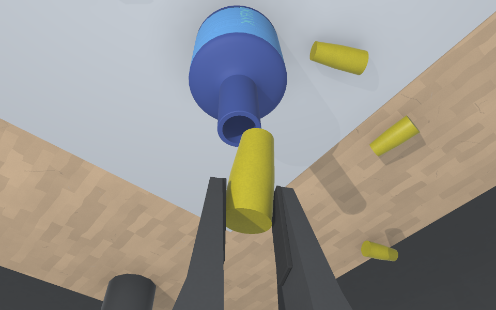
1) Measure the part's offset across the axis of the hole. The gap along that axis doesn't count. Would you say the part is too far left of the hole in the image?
No
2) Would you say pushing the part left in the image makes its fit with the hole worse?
No
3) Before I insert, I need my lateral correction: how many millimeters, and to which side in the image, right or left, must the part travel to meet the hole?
8.6 mm, left
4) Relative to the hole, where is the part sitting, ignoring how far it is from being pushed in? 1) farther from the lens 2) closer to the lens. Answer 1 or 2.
2
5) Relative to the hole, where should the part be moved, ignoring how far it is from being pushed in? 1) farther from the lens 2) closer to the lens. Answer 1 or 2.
1
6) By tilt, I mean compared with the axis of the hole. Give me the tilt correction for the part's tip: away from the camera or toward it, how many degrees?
Away from the camera, 12°
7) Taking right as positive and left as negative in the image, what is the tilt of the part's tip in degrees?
9°
